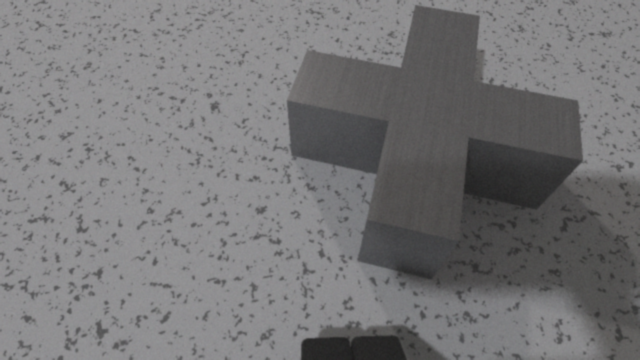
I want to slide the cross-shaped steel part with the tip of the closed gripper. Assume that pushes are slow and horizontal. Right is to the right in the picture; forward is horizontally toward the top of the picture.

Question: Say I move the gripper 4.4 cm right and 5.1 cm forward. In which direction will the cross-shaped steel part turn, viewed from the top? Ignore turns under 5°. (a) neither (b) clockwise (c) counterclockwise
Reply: c

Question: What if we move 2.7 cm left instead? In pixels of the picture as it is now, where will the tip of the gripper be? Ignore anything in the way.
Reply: (241, 356)
